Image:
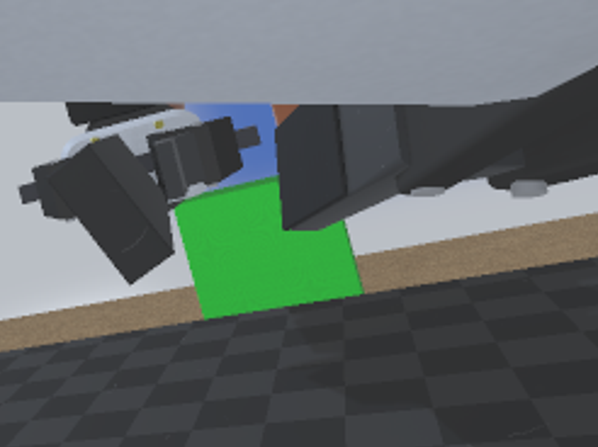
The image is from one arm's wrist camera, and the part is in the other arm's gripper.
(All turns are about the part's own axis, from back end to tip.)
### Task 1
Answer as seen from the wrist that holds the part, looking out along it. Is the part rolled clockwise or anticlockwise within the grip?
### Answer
clockwise
